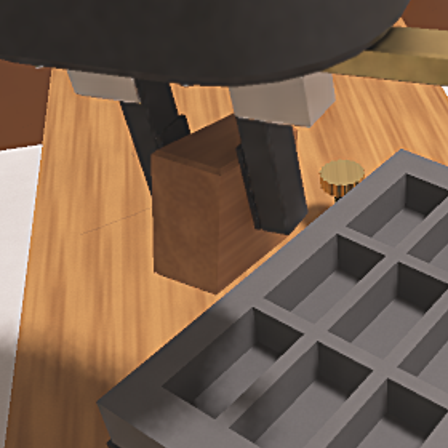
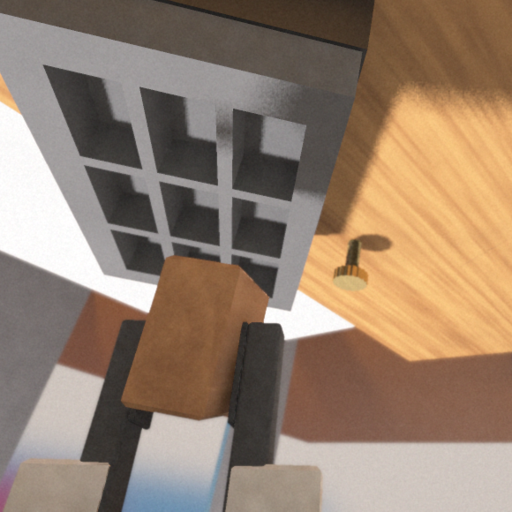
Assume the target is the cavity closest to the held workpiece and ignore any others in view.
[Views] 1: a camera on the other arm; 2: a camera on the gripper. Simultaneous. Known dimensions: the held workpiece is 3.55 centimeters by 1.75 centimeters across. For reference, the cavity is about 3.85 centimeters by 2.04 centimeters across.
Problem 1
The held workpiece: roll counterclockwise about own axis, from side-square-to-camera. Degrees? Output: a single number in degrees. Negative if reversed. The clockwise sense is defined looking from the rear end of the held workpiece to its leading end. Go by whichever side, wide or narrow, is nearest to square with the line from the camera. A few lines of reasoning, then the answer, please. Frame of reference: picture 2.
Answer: Across its leading end, its midline runs from (196, 272) to (253, 281)
Square to the camera, that would run from (195, 270) to (254, 283)
So it's rolled about 18° counterclockwise
Answer: 18
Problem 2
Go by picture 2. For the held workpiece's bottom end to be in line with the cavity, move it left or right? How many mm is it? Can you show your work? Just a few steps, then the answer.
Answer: Leading end at (225, 276), cavity at (265, 160)
Gap along the axis ≈ 39.1 mm
Pushed straight in, it lands at (259, 162)
Its miss has a component of 5.3 px left
Scale that way ≈ 3.3 px/mm
Offset = 5.3 / 3.3 = 1.6 mm
Answer: Right, 1.6 mm
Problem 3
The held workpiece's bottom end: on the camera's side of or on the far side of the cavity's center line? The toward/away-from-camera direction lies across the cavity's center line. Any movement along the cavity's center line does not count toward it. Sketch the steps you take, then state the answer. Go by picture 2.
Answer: Picture 2: leading end at (225, 276), cavity at (265, 160)
Picture 1: leading end at (225, 256), cavity at (235, 359)
Let g be the gap along the axis, d the offset away from picture 2's camera, and s the offset to the right in picture 2
s ≈ -1.6 mm
In picture 2 it looks 31.9 mm out along the axis: 0.79 g + 0.62 d = 31.9
In picture 1 it looks 2.5 mm across the axis (right is positive): 0.84 d - 0.55 s = 2.5
Solving: g = 38.9 mm, d = 1.9 mm
Answer: Far side
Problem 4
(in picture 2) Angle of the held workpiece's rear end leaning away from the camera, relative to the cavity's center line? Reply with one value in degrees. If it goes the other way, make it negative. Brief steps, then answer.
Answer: If it were straight, the held workpiece would be seen about 67° from end-on
It's seen about 81° from end-on
Its rear end leans 81 - 67 = 14° away from the camera, so its leading end points towards the camera
Answer: 14
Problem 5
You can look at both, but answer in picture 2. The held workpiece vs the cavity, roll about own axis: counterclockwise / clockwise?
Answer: Counterclockwise
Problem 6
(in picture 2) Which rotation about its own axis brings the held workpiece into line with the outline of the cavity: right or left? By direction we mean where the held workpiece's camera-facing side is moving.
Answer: Right
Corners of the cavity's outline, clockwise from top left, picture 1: (161, 386), (252, 306), (304, 333), (215, 419)
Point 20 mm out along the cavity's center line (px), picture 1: (225, 310)
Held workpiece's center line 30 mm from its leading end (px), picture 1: (229, 145)
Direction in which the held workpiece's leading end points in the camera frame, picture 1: [-0.14, 0.84, 0.53]
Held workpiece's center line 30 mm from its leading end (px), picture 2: (192, 401)
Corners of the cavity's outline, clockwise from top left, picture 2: (232, 108), (306, 125), (291, 201), (232, 189)
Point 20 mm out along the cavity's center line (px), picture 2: (249, 214)
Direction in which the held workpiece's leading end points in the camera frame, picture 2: [0.17, -0.91, 0.37]
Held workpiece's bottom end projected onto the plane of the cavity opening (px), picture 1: (243, 358)
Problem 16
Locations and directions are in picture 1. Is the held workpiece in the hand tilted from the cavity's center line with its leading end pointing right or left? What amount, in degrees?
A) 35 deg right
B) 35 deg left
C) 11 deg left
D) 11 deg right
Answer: C
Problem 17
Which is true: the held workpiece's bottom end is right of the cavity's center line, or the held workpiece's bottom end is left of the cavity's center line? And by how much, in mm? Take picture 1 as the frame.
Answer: Right, 2.5 mm
